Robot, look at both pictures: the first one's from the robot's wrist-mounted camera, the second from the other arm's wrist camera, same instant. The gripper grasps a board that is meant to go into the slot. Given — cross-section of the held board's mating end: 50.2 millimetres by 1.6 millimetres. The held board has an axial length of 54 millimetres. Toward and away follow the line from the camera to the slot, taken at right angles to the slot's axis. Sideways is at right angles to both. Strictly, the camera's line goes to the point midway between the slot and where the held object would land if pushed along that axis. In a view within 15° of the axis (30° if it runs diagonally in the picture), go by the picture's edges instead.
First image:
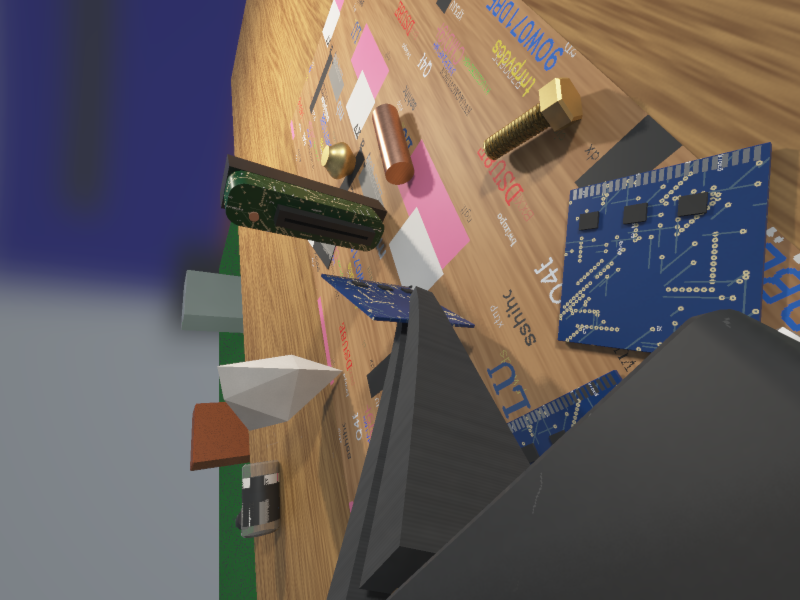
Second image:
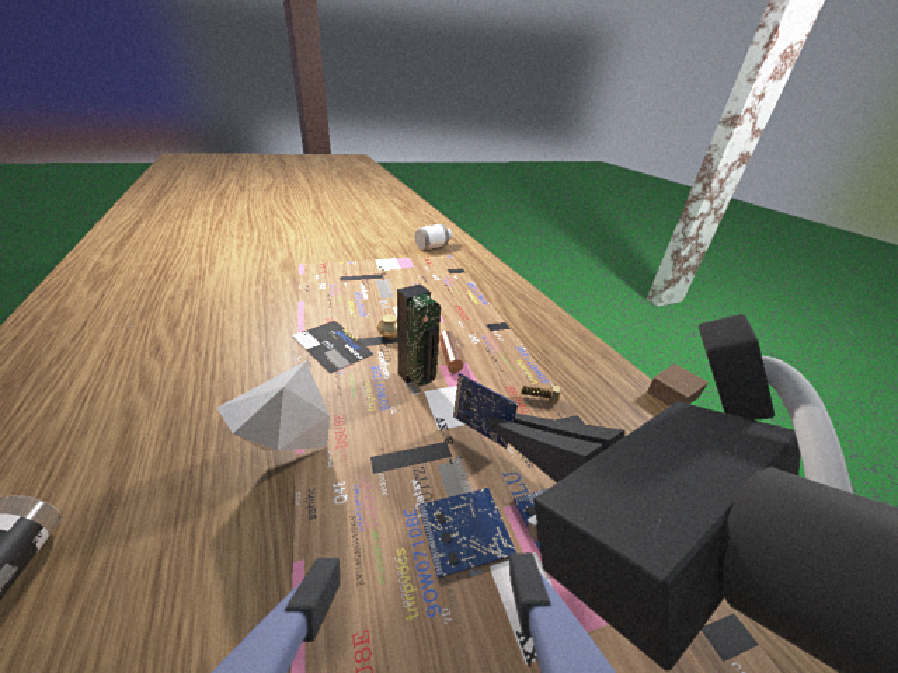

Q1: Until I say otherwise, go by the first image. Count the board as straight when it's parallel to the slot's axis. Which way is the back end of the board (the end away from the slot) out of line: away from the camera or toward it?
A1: Toward it

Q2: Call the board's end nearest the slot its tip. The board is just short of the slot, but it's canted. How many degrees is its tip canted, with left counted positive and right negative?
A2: +14°

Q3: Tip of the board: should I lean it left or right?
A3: Right.

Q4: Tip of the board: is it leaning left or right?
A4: Left.

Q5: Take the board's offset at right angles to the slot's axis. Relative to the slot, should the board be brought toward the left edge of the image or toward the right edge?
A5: It should be brought toward the left edge.

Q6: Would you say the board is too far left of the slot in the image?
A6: No

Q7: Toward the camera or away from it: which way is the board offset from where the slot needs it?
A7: Away

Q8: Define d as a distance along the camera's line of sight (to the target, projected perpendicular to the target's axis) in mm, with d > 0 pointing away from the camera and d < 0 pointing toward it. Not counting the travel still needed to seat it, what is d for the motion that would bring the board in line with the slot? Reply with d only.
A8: -9.8

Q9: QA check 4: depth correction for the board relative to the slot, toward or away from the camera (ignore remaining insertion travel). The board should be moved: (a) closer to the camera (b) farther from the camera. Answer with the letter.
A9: a
